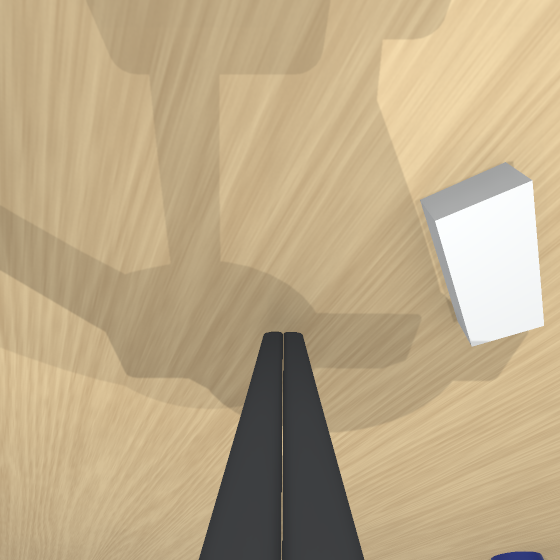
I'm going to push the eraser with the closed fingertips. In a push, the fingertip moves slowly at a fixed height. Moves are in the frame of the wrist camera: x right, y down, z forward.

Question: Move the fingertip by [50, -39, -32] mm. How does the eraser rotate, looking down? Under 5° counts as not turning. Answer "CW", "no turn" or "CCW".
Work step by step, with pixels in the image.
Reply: The push goes from [283, 338] to [471, 216].
In the image, it goes mostly right.
The center of mass is at [486, 267].
The push's line passes above the center of mass.
Pushing right, above the center of mass, turns it clockwise.
Answer: CW

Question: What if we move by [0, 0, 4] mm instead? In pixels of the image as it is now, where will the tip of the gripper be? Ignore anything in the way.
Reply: [283, 337]

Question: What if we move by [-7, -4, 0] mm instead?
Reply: [263, 328]
